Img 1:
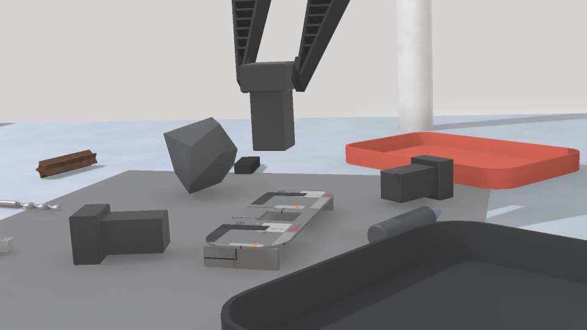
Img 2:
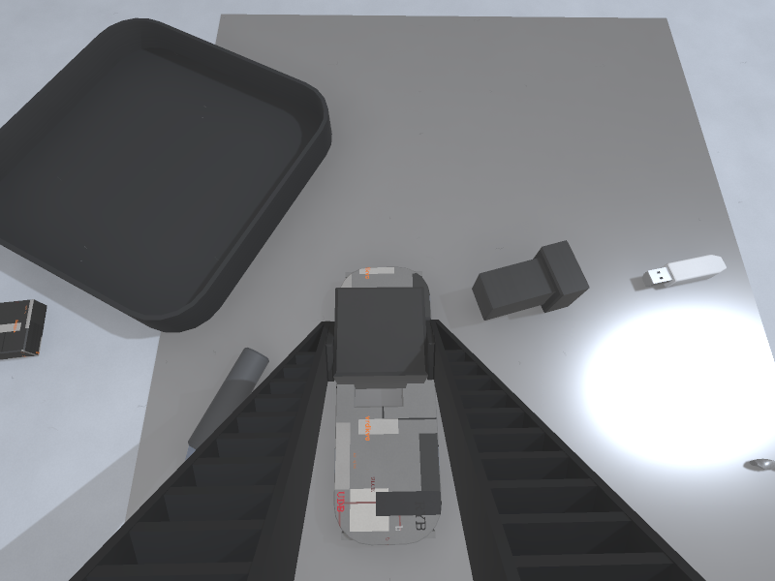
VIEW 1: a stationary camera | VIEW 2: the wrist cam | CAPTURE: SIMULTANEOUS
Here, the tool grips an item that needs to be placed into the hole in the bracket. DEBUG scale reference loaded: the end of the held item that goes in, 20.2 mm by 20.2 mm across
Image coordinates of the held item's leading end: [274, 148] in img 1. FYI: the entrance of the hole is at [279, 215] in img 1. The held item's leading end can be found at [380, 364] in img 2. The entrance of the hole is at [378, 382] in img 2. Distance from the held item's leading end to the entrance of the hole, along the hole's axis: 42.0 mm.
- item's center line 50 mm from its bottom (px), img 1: [269, 64]
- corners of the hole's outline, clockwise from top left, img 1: [255, 219], [267, 210], [302, 211], [292, 221]
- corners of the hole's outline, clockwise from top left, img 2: [355, 359], [400, 359], [402, 405], [354, 406]
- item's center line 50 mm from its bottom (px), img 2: [380, 330]
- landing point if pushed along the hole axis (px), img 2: [380, 381]
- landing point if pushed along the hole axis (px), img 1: [277, 215]

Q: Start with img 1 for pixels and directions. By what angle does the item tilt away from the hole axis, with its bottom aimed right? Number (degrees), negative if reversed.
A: 0

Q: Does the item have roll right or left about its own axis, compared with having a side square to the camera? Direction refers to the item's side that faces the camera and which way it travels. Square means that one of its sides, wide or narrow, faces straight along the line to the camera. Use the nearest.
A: left

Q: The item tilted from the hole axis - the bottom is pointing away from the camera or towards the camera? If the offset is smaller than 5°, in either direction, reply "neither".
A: neither
